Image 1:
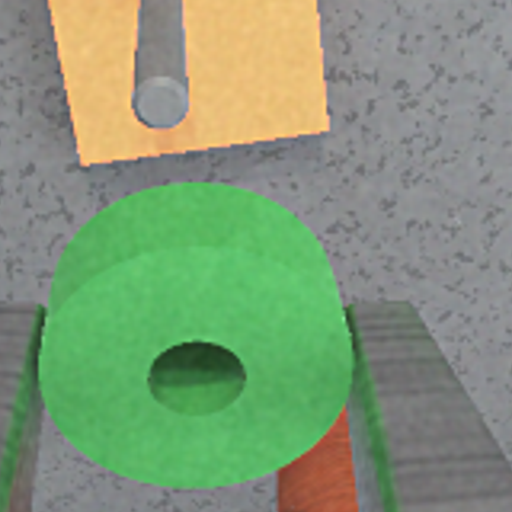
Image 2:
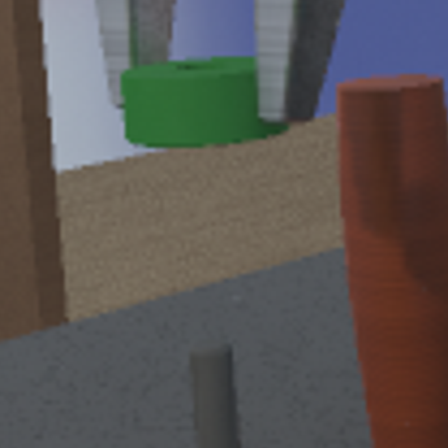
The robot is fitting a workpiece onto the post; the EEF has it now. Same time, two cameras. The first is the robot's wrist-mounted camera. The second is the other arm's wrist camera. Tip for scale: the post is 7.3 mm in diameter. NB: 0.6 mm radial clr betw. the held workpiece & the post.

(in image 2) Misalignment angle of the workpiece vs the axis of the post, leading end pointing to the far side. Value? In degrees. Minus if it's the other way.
0
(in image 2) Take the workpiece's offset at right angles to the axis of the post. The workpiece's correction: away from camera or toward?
Toward the camera.
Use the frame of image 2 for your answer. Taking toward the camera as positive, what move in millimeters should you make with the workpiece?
6.8 mm
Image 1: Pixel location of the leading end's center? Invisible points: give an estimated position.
[193, 306]
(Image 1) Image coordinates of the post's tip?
[160, 106]
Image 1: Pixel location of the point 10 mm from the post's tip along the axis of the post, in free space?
[160, 141]
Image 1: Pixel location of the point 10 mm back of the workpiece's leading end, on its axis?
[196, 371]
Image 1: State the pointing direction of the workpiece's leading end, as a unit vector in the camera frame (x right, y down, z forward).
[-0.03, -0.37, 0.93]
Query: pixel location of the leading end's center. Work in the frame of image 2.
[207, 133]
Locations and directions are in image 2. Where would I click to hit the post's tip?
[210, 343]
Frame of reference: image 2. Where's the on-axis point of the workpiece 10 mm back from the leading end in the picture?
[202, 73]
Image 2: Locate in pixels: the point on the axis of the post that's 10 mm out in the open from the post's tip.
[205, 283]
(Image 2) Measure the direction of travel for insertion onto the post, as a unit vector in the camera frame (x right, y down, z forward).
[0.08, 0.99, 0.06]
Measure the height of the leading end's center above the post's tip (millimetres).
33.2 mm
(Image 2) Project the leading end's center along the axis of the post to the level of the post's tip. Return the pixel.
[223, 331]
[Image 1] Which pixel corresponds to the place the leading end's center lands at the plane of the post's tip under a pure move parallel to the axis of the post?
[185, 153]
